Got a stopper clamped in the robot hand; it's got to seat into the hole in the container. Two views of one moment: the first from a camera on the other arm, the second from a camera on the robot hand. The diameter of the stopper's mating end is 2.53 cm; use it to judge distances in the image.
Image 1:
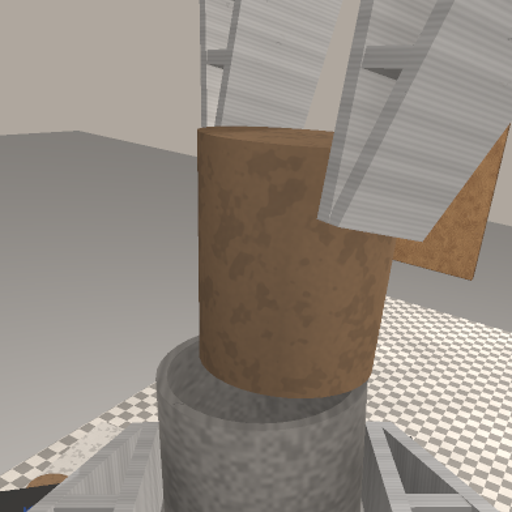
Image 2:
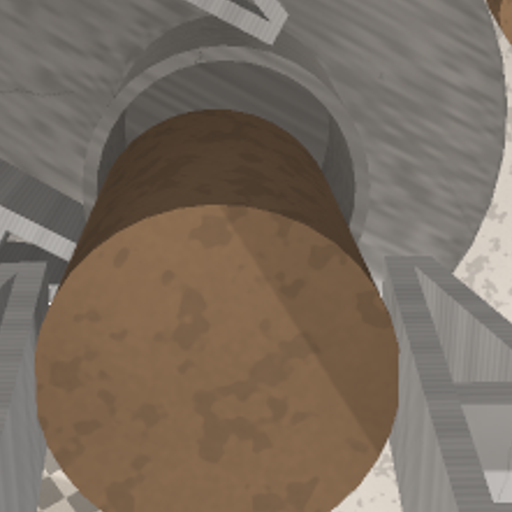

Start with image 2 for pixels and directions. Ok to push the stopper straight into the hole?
No. Swing the stopper's rear end 5.2 degrees nearer to the camera, pivoting on its leading end. Shift the stopper 1 mm to the right and 3 mm nearer to the camera. Then slide it straight in.
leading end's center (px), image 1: [285, 356]
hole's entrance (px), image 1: [261, 369]
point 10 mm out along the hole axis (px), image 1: [261, 302]
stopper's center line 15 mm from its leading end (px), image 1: [294, 251]
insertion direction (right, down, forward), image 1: [0.00, 0.94, 0.33]
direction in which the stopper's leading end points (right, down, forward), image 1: [-0.07, 0.96, 0.27]
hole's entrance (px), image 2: [226, 189]
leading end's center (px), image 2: [215, 225]
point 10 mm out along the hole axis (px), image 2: [225, 217]
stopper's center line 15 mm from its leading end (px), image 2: [216, 291]
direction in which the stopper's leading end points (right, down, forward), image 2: [-0.02, -0.17, 0.99]
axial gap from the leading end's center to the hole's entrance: 2 mm
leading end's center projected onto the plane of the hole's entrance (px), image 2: [215, 220]
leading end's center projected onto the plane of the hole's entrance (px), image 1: [285, 367]
